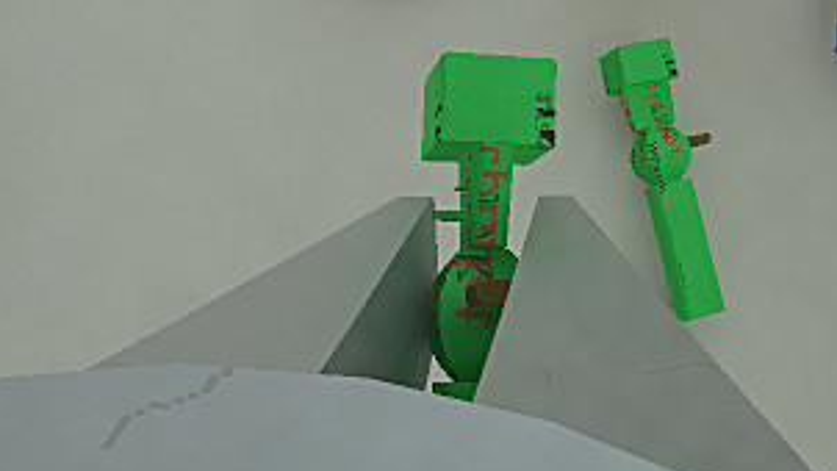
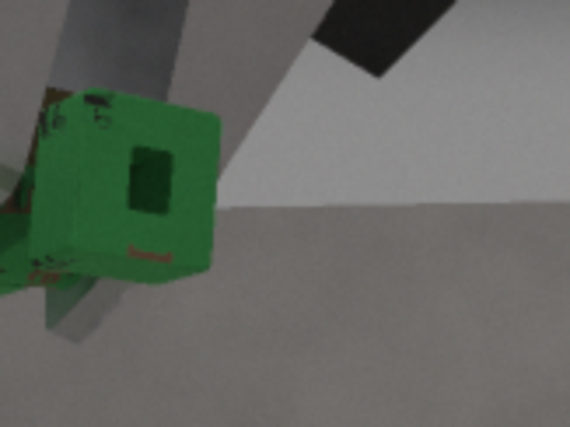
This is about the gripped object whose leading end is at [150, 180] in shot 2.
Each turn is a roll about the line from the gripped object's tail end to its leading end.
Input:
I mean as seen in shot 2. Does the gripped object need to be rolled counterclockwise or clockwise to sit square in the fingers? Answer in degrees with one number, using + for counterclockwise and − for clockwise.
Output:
-18

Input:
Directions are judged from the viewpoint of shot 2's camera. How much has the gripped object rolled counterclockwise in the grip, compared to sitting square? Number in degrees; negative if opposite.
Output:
18

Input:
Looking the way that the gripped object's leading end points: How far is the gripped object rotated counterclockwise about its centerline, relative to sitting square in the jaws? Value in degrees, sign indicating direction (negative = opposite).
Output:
-18

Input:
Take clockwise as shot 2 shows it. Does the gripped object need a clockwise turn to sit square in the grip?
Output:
yes
